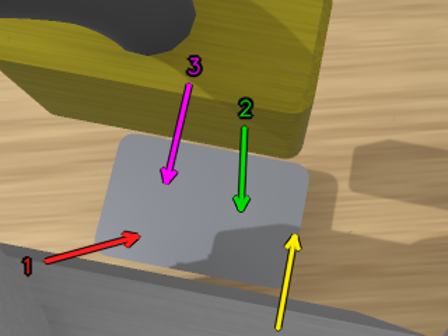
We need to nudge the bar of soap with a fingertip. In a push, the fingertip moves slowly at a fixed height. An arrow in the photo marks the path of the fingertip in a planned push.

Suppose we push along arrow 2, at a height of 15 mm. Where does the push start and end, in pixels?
From (244, 128) to (241, 209)

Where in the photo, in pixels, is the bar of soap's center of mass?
(207, 213)

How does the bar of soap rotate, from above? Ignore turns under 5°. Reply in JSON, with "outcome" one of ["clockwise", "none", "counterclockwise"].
{"outcome": "clockwise"}
